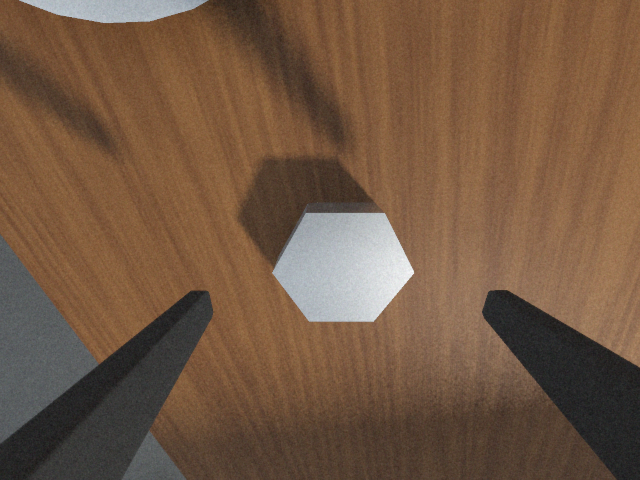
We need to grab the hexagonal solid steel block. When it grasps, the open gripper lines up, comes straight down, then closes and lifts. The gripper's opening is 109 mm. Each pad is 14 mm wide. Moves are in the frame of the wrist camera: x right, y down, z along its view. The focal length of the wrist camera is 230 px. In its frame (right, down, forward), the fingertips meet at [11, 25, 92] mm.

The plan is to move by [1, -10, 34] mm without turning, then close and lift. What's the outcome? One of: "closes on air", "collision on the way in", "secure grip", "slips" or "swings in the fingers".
secure grip

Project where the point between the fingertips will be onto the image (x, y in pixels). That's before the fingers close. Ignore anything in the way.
[340, 266]

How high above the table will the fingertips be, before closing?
17 mm

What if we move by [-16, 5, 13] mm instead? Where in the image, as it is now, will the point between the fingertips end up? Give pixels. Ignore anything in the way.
[309, 305]

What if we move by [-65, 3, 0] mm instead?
[184, 310]

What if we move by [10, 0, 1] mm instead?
[371, 301]

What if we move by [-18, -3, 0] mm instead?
[301, 293]
